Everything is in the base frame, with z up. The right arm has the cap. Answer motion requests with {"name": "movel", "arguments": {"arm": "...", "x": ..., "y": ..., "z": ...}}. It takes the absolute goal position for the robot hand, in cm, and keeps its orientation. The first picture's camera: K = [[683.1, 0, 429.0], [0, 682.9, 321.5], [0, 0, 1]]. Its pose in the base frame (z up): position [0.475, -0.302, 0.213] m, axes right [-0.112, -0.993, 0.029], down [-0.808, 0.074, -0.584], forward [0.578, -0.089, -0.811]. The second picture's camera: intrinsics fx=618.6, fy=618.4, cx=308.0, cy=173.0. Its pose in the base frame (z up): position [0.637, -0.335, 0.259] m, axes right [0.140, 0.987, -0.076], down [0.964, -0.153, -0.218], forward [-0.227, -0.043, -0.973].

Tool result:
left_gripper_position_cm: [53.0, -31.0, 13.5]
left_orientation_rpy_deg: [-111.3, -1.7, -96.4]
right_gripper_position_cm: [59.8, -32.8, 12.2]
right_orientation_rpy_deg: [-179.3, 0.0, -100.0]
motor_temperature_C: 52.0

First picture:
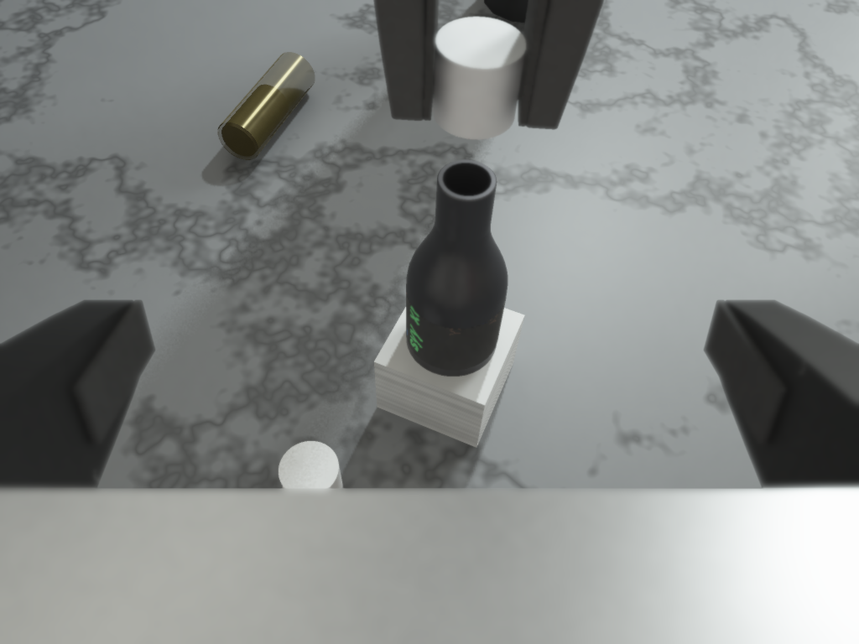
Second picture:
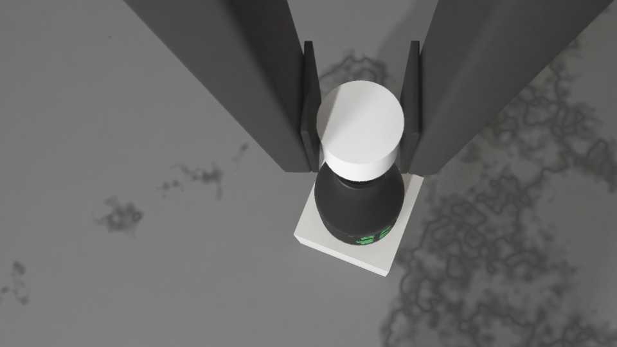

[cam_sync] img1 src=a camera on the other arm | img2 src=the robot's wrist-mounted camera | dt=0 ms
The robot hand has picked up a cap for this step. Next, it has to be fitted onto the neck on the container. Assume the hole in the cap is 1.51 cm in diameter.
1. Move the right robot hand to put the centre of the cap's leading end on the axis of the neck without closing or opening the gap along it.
{"name": "movel", "arguments": {"arm": "right", "x": 59.8, "y": -32.8, "z": 12.2}}
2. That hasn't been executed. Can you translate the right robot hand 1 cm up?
{"name": "movel", "arguments": {"arm": "right", "x": 59.8, "y": -32.8, "z": 13.2}}
